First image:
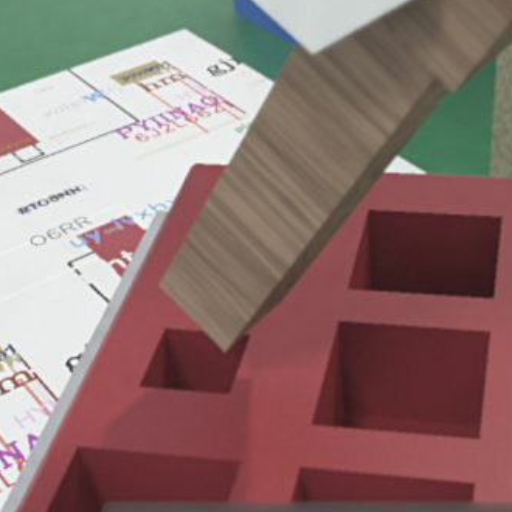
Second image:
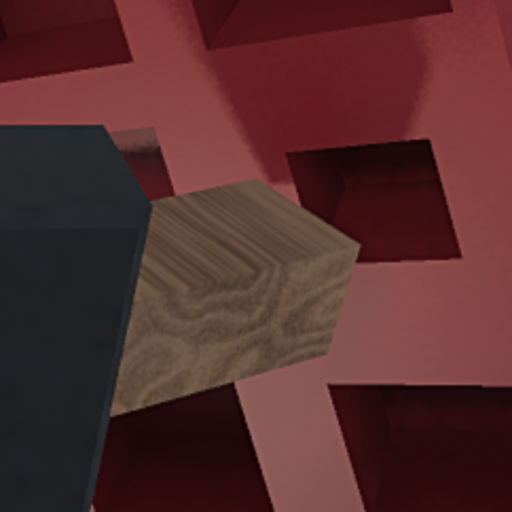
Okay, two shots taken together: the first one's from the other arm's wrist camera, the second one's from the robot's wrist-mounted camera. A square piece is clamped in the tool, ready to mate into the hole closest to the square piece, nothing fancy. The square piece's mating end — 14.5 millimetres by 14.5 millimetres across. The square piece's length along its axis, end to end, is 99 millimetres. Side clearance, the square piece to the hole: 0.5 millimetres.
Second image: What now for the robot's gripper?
Swing the square piece's tail end 34° right, pivoting on its tip. Turn it 25° counterclockwise, as seen from its tail end. Shift the square piece 6 mm right and 3 mm to the near side. Then push it straight in.
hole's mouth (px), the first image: (196, 360)
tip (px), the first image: (221, 293)
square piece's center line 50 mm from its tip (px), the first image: (355, 96)
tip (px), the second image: (290, 264)
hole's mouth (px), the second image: (371, 204)
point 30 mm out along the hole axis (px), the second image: (332, 338)
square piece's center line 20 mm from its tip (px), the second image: (151, 299)
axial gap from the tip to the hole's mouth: 15 mm
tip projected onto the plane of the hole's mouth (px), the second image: (312, 205)
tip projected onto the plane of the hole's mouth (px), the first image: (232, 364)
